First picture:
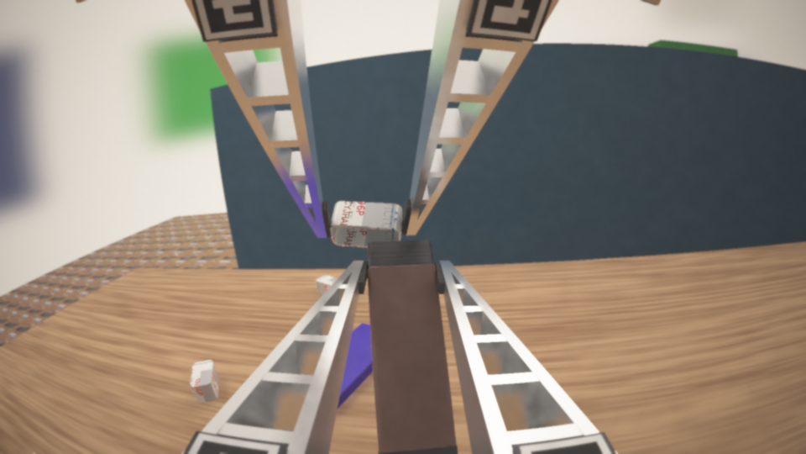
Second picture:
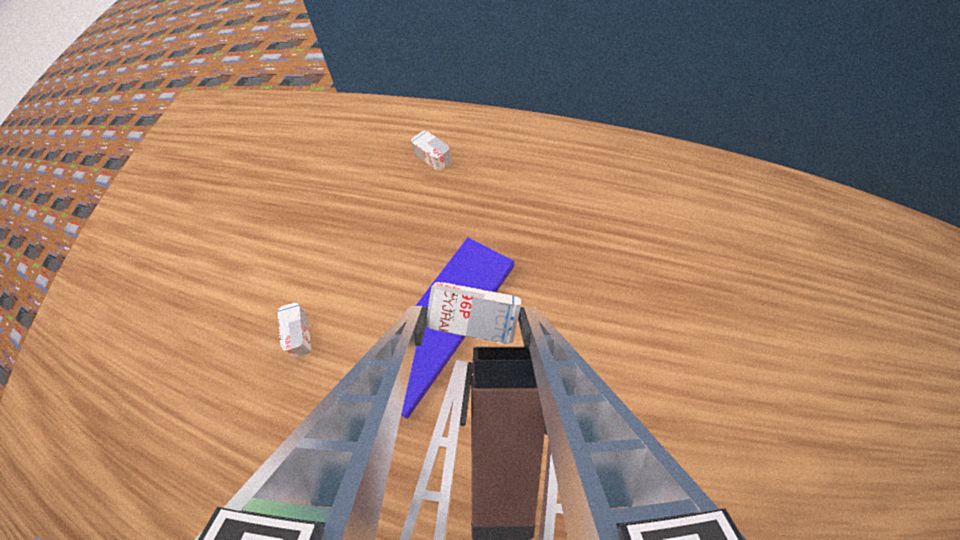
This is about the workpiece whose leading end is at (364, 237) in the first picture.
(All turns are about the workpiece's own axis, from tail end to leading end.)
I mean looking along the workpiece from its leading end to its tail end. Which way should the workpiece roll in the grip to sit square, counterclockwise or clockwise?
Clockwise
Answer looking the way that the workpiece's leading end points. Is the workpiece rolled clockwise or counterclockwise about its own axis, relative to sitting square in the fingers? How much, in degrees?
Clockwise, 5°
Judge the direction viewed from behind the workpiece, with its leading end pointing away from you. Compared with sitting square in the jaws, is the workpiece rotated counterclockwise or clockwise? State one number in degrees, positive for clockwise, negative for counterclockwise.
5
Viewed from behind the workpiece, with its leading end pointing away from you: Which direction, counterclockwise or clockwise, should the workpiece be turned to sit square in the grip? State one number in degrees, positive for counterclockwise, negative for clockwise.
5
